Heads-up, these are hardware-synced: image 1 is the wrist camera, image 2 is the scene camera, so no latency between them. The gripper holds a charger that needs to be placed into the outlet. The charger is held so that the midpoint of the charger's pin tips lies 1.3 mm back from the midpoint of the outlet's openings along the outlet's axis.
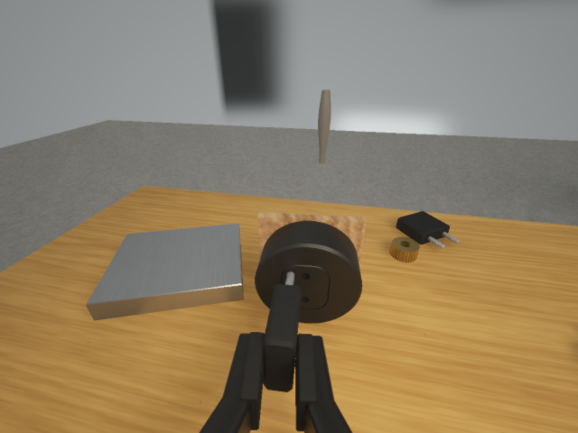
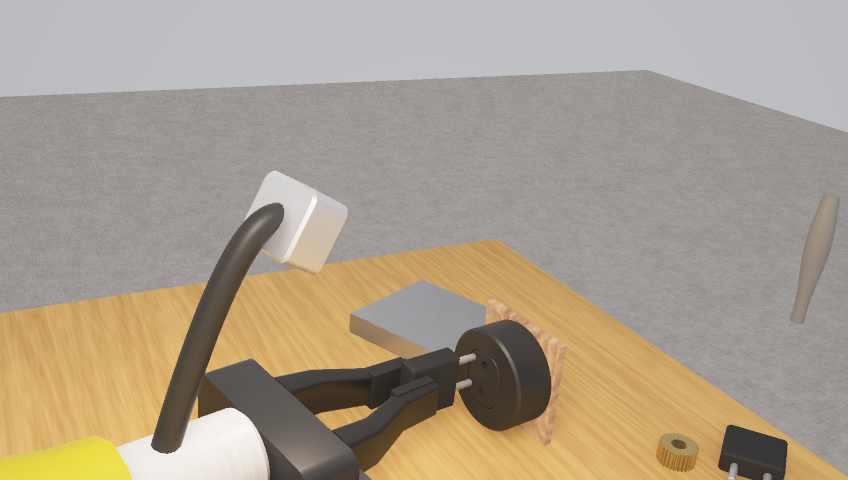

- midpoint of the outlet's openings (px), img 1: [305, 288]
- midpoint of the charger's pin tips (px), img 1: [290, 286]
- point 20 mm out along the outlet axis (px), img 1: [303, 315]
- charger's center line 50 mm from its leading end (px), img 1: [278, 367]
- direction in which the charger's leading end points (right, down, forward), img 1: [0.10, -0.50, 0.86]
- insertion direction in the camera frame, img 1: [0.10, -0.50, 0.86]
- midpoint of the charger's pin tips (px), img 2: [472, 369]
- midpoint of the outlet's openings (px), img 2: [482, 378]
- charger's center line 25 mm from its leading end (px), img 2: [440, 379]
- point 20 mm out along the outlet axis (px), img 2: [456, 387]
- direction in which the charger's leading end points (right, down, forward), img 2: [0.82, -0.17, 0.56]
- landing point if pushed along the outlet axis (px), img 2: [474, 368]
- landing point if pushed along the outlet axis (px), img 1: [290, 284]

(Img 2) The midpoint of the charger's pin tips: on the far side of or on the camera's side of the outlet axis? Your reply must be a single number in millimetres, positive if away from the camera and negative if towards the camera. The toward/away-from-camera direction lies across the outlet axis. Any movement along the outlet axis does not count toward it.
5.5

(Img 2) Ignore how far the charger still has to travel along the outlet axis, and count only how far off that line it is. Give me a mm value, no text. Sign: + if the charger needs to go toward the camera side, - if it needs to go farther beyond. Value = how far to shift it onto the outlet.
5.5
